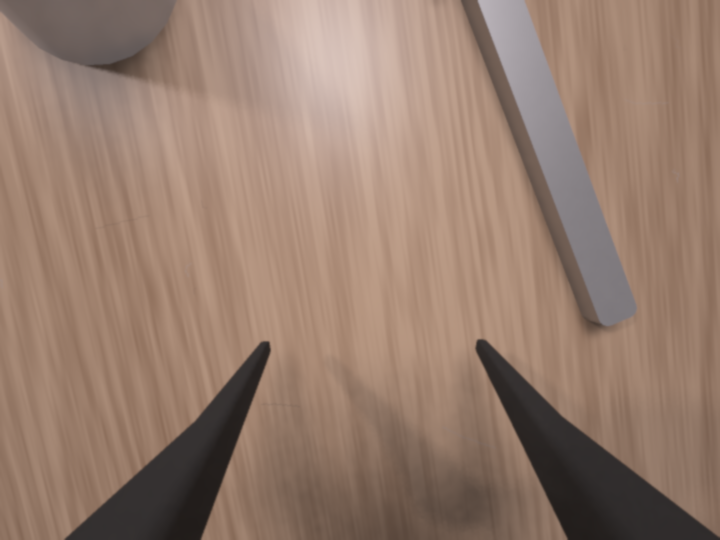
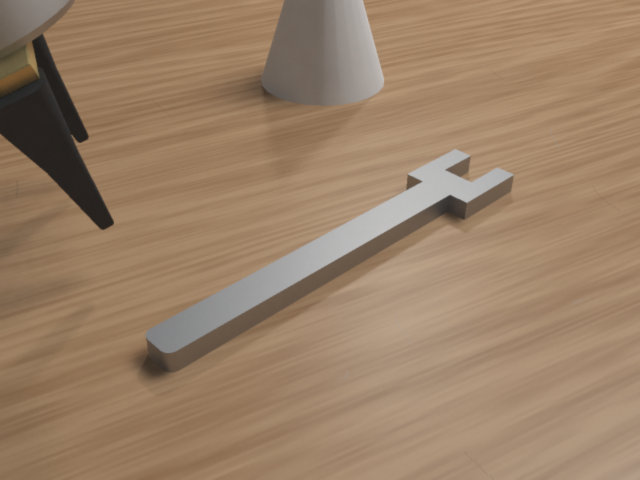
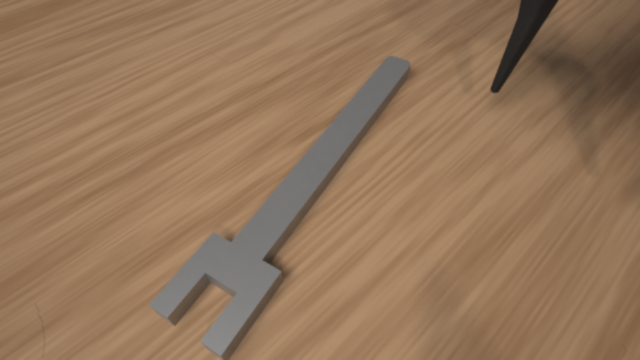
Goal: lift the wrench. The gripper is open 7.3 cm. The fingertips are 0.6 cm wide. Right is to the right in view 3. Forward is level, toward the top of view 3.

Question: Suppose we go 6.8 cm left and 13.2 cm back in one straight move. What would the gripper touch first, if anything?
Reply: The cone
